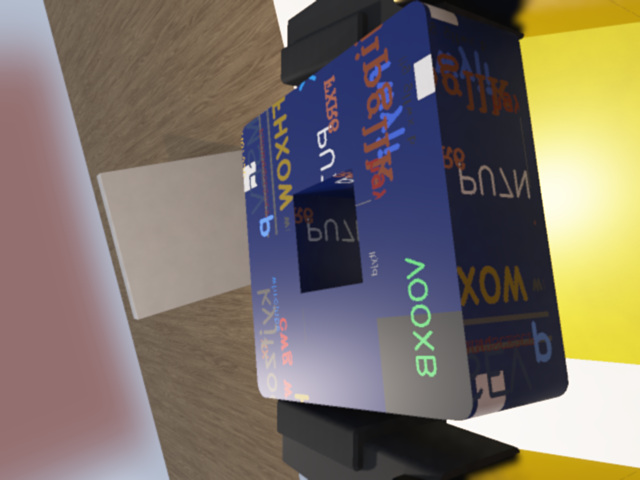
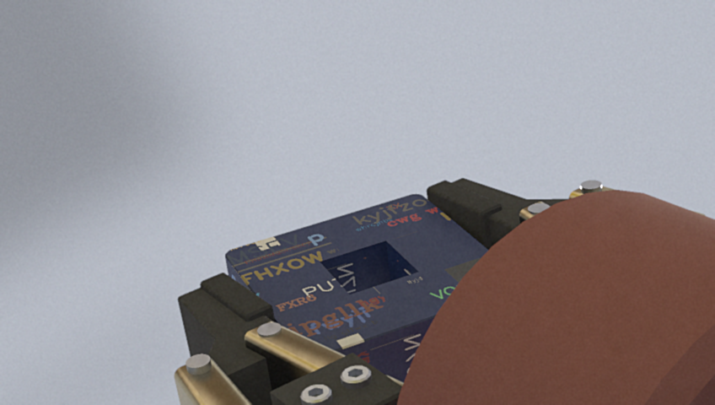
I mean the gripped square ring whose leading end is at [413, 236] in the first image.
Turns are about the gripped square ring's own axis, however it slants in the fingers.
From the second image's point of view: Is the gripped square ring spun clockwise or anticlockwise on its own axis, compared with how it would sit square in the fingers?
clockwise

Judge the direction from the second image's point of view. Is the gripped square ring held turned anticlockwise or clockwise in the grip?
clockwise

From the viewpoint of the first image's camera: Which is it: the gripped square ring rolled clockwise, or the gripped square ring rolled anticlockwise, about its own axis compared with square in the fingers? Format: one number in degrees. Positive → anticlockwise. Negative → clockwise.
10

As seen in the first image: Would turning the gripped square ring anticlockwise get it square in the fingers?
no
